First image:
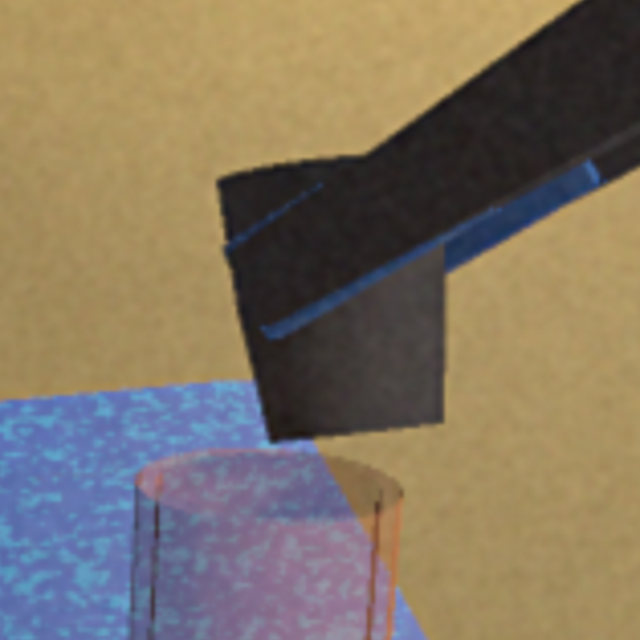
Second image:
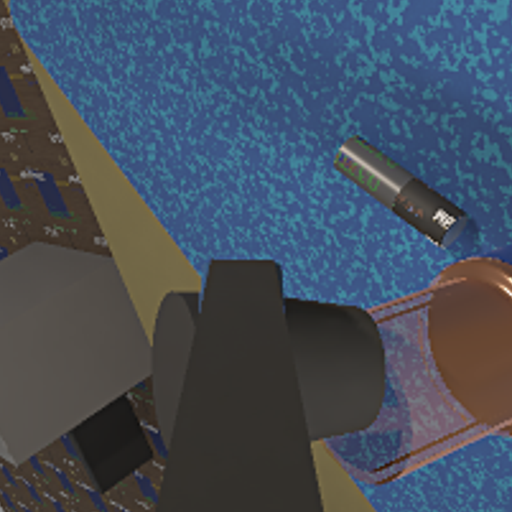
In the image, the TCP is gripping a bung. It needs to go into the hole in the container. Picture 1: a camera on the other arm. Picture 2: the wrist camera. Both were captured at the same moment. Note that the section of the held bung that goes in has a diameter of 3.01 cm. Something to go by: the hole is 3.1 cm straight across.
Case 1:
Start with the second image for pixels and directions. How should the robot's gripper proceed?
Swing the bung's back end 17° toward the bottom of the picture and 7° toward the viewer, pivoting on its leading end. Move the bung 6.8 mm toward the bottom of the picture and 13.5 mm away from the viewer. Then guide it straight in.
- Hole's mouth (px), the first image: (270, 484)
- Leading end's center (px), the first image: (356, 434)
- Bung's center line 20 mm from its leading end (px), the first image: (341, 294)
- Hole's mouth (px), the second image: (352, 404)
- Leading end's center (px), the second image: (355, 368)
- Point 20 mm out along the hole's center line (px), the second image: (278, 435)
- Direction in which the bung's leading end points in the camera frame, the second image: [0.92, -0.05, 0.38]
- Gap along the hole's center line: 5.3 mm
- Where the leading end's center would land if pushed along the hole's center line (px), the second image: (375, 360)
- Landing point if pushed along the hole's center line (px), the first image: (354, 470)

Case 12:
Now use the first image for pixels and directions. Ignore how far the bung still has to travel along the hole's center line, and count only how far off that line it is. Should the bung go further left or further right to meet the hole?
left

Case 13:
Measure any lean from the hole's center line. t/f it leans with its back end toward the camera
false

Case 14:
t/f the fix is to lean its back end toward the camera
true
